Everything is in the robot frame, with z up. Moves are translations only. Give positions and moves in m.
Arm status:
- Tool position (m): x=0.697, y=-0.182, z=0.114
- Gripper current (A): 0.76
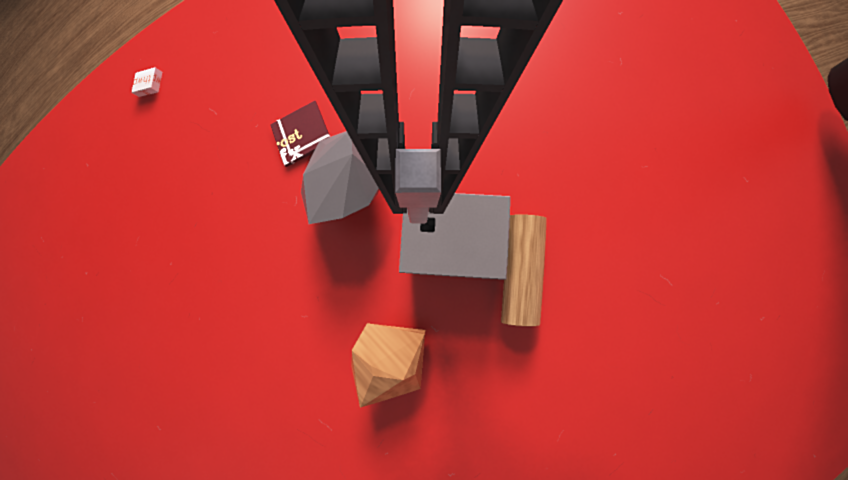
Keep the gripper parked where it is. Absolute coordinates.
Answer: x=0.697, y=-0.182, z=0.114
